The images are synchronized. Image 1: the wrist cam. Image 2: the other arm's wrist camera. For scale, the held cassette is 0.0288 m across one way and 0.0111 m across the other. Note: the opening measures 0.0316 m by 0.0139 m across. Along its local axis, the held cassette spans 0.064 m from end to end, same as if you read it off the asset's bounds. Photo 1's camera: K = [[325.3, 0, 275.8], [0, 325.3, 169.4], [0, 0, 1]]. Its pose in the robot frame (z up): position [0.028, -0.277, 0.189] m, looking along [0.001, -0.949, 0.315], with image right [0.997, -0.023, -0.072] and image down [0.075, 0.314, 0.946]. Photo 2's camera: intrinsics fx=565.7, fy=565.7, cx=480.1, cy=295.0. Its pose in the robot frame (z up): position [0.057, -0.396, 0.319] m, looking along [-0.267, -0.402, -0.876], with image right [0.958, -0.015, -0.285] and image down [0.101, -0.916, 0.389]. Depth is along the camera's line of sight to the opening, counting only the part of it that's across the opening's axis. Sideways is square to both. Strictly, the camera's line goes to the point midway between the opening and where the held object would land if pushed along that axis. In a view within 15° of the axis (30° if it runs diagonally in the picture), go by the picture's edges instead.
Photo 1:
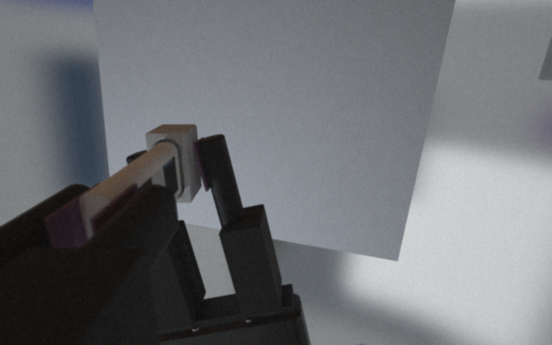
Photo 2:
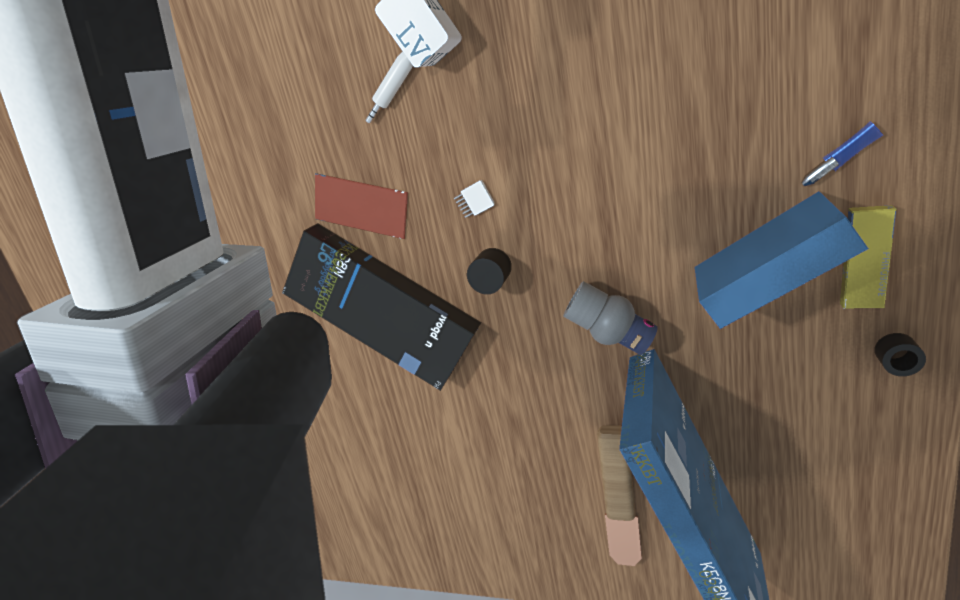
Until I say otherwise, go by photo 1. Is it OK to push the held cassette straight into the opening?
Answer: Yes. It's lined up and straight, so push it straight in.
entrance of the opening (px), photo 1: [168, 169]
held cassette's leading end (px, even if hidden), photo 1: [168, 169]
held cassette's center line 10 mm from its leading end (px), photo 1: [161, 176]
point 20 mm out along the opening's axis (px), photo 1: [154, 184]
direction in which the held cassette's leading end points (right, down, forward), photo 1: [0.02, -0.33, 0.95]
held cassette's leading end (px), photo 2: [157, 276]
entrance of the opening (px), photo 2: [157, 277]
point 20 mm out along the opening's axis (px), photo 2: [127, 165]
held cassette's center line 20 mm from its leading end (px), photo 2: [126, 164]
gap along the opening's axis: 0.1 mm
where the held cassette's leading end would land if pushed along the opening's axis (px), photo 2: [157, 277]
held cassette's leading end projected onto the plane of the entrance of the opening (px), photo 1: [168, 169]

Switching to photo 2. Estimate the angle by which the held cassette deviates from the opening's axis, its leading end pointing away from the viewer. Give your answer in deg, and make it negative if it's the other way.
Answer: 0

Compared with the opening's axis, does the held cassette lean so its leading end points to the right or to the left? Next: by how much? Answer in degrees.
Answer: 0 degrees
